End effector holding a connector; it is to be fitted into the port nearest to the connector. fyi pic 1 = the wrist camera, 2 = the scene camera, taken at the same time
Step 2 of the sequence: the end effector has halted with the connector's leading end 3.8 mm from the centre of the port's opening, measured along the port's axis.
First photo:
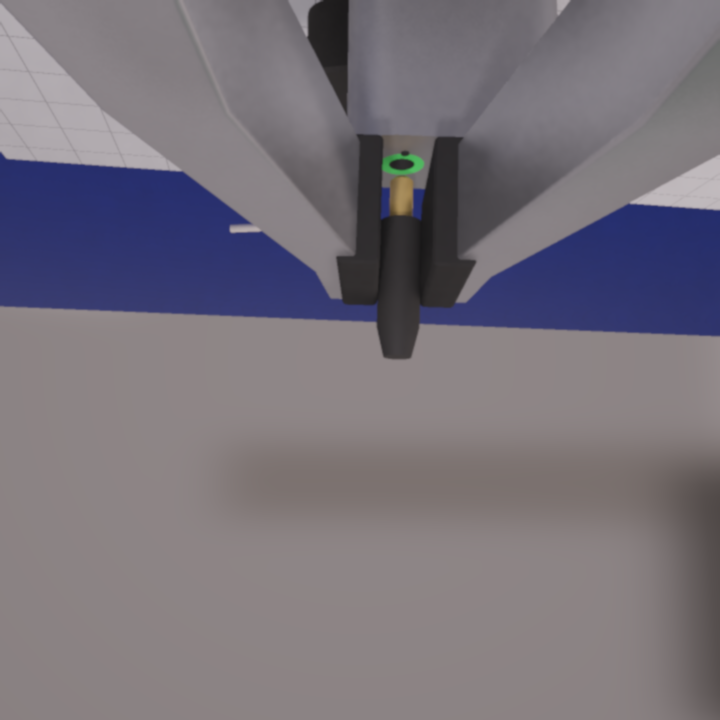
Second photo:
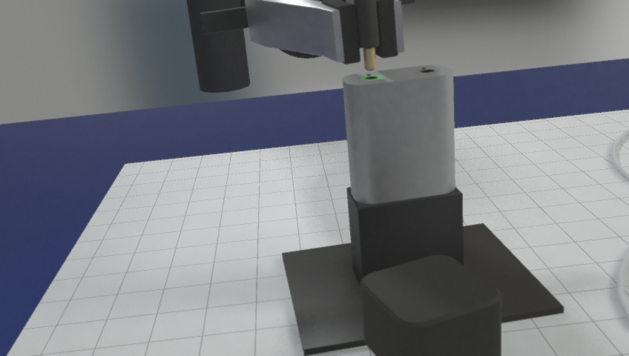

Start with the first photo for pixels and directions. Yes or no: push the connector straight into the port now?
Yes. It's lined up and straight, so slide it straight in.
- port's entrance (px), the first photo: (401, 164)
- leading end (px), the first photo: (401, 179)
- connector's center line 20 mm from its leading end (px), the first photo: (399, 259)
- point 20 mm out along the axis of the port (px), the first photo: (401, 244)
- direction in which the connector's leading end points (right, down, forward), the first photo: [0.03, -0.99, 0.17]
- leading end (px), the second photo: (370, 69)
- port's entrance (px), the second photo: (371, 77)
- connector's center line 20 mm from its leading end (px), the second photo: (367, 26)
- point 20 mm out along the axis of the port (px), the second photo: (368, 34)
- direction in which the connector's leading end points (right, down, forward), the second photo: [0.12, 0.93, 0.36]
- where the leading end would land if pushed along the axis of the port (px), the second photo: (371, 77)
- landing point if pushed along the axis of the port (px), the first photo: (401, 164)
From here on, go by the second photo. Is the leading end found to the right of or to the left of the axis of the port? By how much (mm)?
0.0 mm
